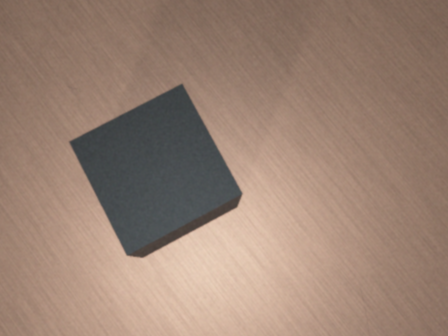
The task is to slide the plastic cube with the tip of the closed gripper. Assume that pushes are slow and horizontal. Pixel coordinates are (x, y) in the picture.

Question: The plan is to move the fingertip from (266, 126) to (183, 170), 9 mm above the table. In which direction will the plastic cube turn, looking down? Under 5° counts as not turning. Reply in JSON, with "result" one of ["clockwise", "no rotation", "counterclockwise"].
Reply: {"result": "no rotation"}
